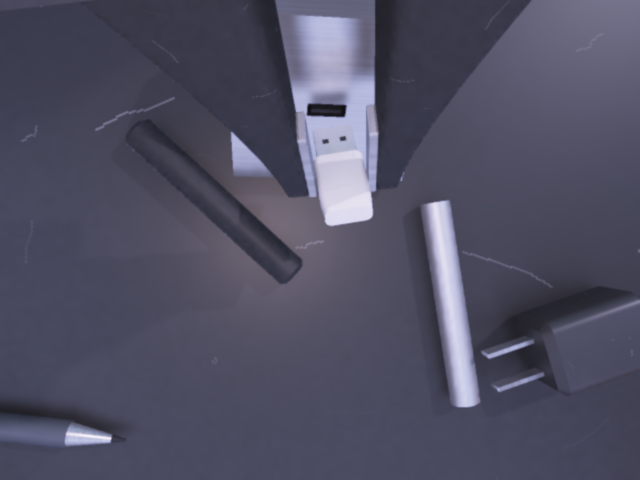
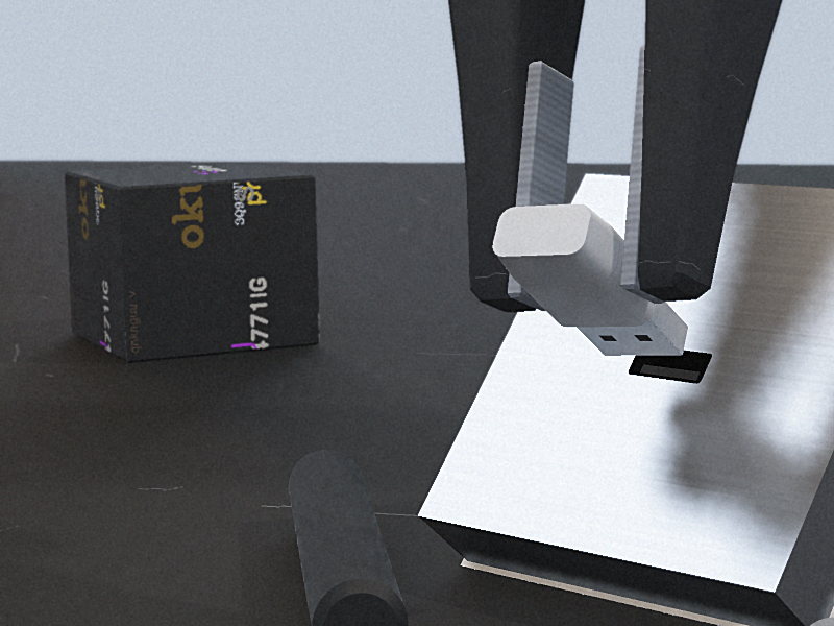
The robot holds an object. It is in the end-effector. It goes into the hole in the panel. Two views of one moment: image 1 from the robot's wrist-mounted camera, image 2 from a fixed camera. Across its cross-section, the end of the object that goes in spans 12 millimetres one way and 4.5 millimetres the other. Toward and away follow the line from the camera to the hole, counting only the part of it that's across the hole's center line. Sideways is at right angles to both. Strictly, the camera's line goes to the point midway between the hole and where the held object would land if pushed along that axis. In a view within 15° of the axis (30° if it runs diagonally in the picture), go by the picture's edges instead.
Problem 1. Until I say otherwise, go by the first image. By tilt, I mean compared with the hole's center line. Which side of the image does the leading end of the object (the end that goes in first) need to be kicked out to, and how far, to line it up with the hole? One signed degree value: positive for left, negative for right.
-5°
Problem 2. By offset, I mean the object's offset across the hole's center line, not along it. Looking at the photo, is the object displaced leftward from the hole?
No
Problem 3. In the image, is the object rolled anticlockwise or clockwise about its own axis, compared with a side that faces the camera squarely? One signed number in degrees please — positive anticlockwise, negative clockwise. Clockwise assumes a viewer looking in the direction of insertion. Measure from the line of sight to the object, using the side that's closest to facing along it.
-4
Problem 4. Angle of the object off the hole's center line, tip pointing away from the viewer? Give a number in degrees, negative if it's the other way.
-7
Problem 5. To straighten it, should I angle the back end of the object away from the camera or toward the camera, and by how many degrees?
Toward the camera, 7 degrees
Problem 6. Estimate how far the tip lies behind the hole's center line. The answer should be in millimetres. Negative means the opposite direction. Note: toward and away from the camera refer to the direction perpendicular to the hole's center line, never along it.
1.7
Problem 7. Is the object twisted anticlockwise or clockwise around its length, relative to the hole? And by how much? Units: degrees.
10° anticlockwise
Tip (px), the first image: [332, 131]
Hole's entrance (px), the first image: [326, 110]
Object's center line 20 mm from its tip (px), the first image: [342, 181]
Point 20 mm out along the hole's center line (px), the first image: [329, 152]
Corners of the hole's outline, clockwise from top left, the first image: [307, 103], [347, 104], [345, 117], [306, 116]
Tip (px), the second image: [646, 341]
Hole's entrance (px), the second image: [669, 363]
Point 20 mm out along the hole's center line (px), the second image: [602, 284]
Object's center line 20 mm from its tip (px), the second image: [583, 274]
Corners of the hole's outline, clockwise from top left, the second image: [640, 344], [713, 353], [699, 384], [626, 374]
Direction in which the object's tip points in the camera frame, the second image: [0.49, 0.44, 0.75]
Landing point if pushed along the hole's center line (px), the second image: [673, 373]
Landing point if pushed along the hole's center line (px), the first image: [330, 114]
